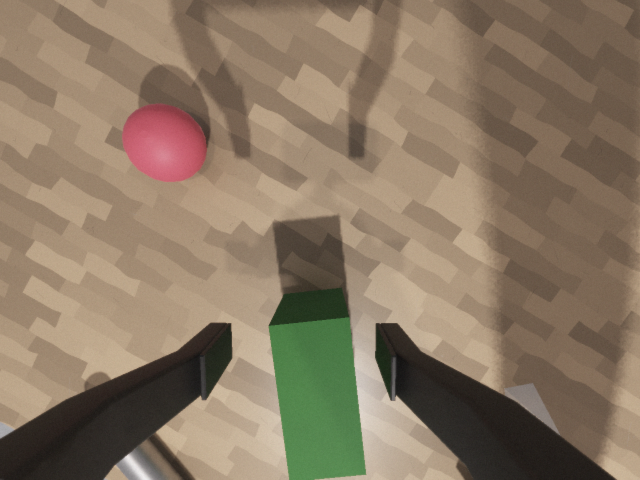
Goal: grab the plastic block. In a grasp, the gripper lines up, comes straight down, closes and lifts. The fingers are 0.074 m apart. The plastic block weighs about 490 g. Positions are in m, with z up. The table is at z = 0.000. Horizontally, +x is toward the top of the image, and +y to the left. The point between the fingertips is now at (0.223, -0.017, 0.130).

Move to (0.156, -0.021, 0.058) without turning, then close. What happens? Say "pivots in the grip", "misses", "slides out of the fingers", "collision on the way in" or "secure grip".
secure grip

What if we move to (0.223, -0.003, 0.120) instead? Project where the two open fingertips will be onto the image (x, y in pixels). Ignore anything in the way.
(211, 332) and (345, 332)

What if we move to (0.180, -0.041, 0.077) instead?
(290, 366) and (393, 366)

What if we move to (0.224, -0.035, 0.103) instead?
(274, 320) and (395, 320)

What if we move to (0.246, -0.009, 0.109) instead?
(228, 286) and (354, 286)

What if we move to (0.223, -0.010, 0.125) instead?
(221, 336) and (360, 336)

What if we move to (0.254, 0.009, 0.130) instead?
(178, 282) and (323, 282)

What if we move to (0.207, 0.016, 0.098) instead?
(197, 342) and (313, 342)
